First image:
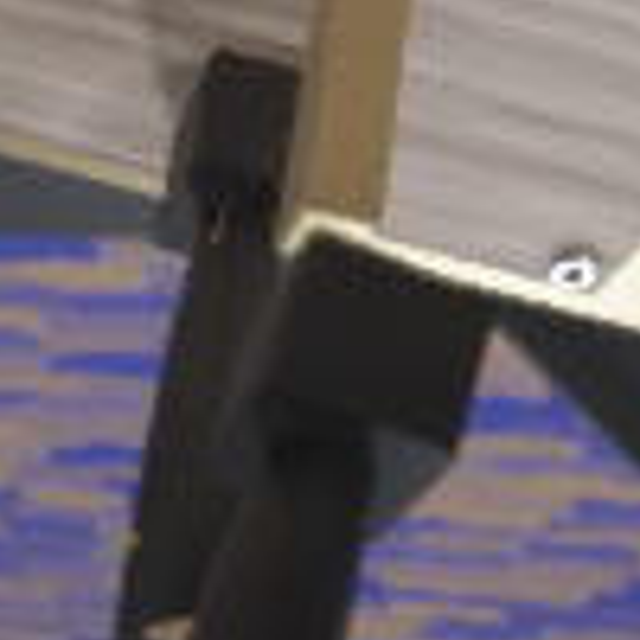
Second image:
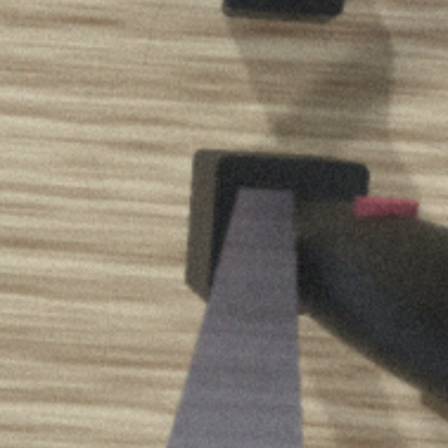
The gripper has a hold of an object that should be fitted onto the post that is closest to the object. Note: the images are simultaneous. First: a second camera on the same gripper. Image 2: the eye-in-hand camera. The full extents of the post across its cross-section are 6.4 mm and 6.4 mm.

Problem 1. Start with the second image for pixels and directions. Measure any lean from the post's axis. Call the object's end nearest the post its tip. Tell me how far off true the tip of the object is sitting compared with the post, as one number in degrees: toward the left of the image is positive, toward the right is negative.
9°

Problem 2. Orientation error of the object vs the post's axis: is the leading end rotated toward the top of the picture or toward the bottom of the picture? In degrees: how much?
1° up

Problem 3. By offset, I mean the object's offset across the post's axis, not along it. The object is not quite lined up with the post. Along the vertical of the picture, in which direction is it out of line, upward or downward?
Downward

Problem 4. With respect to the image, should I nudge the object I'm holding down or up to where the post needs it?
up

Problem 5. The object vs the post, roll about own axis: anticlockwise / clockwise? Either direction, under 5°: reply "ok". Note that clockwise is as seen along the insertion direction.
ok

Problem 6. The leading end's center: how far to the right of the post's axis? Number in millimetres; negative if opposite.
-3.4

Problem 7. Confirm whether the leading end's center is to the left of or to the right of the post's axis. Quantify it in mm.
3.4 mm left
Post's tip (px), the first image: [327, 239]
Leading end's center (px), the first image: [368, 314]
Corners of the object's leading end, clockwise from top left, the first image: [314, 218], [506, 296], [417, 399], [245, 330]
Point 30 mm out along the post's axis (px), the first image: [280, 576]
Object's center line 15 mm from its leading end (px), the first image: [318, 475]
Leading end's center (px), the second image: [257, 222]
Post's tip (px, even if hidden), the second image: [284, 196]
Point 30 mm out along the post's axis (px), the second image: [311, 216]
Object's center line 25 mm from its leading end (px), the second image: [316, 250]
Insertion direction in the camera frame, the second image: [0.03, -0.08, 1.00]
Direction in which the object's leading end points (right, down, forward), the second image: [-0.12, -0.10, 0.99]
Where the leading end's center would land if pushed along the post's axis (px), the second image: [253, 216]
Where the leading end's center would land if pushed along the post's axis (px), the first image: [379, 231]

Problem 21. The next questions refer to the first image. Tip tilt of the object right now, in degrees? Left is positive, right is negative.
-8°

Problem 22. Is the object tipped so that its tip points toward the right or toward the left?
Its tip points toward the right.
